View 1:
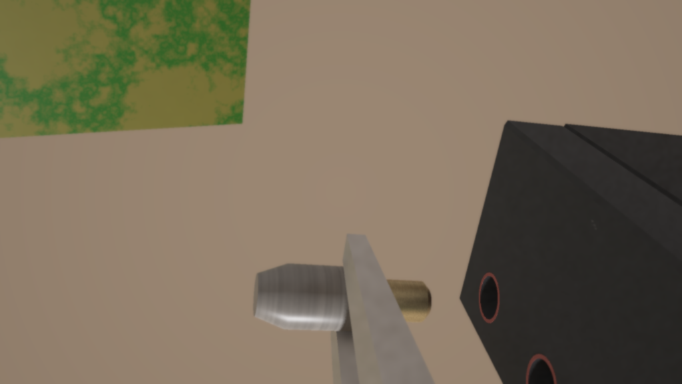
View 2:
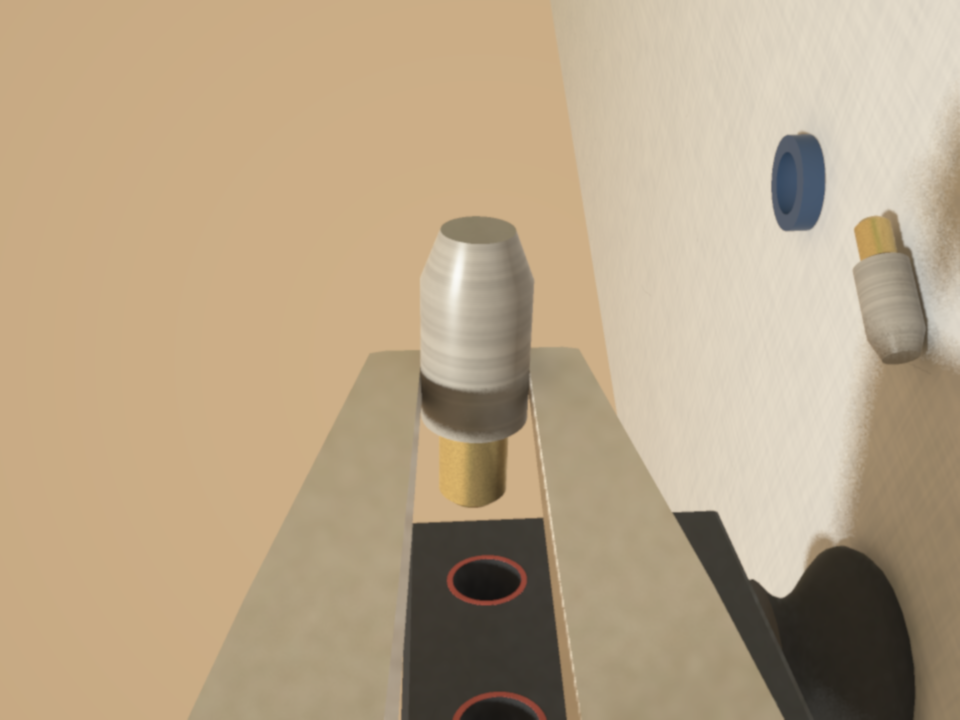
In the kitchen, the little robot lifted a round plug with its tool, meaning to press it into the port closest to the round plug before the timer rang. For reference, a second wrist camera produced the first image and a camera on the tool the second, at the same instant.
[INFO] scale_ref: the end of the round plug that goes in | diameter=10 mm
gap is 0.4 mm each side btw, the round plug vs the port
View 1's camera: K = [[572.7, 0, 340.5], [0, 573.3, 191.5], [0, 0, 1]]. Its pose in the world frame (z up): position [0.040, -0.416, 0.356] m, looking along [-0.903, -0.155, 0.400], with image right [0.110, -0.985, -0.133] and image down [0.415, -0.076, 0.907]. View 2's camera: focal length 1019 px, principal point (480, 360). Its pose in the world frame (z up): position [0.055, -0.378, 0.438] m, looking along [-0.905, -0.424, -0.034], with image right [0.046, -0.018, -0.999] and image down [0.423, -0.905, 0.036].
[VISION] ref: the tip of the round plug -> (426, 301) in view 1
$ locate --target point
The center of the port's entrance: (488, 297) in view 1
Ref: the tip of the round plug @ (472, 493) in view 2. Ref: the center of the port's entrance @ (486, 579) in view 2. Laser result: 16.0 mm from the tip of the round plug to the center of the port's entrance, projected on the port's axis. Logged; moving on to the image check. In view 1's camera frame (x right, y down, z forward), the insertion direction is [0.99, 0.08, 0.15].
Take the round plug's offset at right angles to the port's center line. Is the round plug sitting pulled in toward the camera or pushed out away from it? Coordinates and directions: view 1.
Pushed out away from the camera, 0.8 mm.

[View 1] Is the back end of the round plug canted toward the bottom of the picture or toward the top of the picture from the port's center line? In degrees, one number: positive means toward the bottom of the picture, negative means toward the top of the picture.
0

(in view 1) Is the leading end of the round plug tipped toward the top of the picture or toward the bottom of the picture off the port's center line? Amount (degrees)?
0 degrees

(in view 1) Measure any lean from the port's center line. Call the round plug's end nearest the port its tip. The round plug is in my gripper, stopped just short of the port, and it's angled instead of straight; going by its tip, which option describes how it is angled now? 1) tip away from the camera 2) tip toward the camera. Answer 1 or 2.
1
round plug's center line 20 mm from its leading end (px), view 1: (347, 298)
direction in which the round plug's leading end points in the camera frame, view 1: [0.97, 0.08, 0.23]
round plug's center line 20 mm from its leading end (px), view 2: (475, 377)
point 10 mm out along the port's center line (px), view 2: (485, 525)
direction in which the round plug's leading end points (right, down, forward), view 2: [-0.02, 0.88, 0.48]
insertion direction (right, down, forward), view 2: [0.02, 0.91, 0.42]
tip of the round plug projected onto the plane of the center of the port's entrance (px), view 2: (474, 581)
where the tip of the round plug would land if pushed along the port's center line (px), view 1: (487, 304)

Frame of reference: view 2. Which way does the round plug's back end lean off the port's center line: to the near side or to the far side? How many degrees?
4 degrees to the near side

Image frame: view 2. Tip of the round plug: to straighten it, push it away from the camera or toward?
Toward
